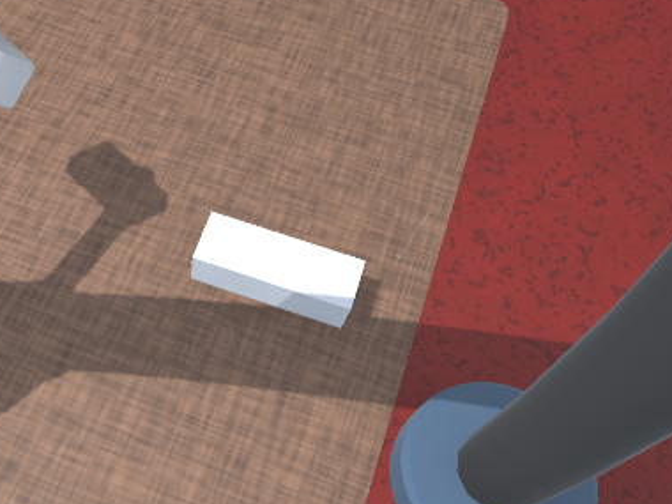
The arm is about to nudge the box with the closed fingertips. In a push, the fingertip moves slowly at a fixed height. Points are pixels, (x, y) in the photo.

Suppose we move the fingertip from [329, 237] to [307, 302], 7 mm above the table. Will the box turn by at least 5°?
Yes.
